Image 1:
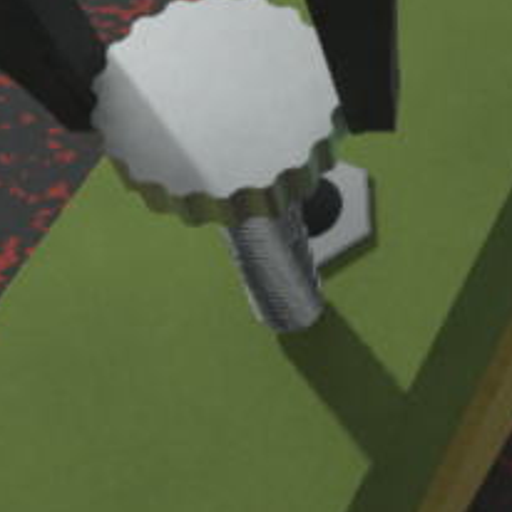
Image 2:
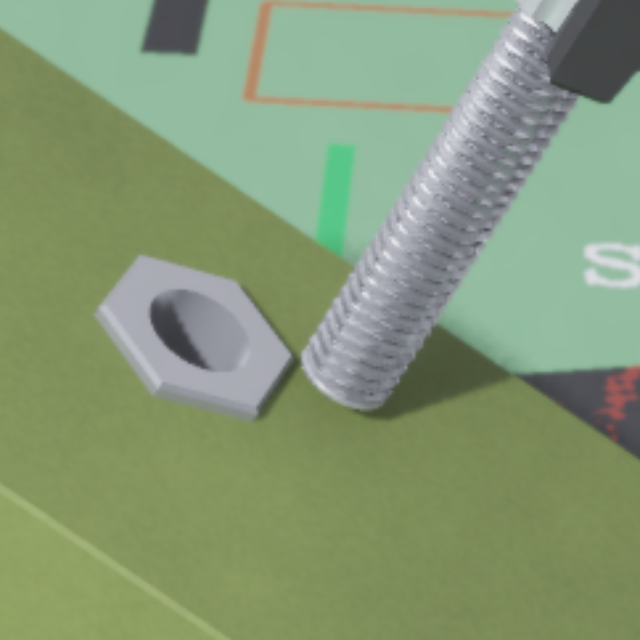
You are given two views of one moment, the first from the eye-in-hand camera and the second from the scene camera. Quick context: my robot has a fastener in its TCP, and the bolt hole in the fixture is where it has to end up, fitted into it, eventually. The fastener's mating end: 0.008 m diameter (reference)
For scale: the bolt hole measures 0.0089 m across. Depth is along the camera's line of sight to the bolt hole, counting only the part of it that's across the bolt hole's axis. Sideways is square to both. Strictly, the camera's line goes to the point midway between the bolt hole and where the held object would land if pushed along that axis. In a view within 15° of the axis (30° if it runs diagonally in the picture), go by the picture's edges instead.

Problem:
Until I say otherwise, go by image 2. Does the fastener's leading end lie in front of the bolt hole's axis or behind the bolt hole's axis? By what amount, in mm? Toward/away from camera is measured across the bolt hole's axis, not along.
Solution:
4.6 mm behind
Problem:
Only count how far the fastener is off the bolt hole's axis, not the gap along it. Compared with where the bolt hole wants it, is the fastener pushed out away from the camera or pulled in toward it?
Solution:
Pushed out
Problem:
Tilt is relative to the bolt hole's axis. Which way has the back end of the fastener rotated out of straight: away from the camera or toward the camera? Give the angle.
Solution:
Away from the camera, 5°
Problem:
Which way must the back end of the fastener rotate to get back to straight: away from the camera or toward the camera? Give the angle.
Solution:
Toward the camera, 5°
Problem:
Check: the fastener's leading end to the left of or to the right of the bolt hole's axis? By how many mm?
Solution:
11.7 mm right
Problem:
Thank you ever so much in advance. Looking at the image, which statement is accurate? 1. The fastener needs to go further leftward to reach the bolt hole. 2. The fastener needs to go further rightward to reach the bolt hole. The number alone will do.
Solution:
1
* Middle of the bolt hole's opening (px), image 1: (305, 206)
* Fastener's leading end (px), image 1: (289, 301)
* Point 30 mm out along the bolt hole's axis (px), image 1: (240, 66)
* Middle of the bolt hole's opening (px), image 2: (199, 330)
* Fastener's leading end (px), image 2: (342, 379)
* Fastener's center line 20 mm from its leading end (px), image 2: (460, 191)
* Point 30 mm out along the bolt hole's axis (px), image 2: (375, 58)
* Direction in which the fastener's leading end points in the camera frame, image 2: [-0.47, 0.76, 0.46]
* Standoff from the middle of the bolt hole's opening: 0.5 mm
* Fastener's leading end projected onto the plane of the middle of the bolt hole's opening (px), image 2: (339, 383)
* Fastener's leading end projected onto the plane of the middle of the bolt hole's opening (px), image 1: (290, 303)
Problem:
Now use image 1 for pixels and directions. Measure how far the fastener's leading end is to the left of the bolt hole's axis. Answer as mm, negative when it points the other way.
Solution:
+6.6
